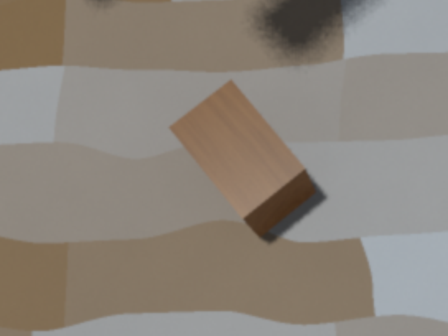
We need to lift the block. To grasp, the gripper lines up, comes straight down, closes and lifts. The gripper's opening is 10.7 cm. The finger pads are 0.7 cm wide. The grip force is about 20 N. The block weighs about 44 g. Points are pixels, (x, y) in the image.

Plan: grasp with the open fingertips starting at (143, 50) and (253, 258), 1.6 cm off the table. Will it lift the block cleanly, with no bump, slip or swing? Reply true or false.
false
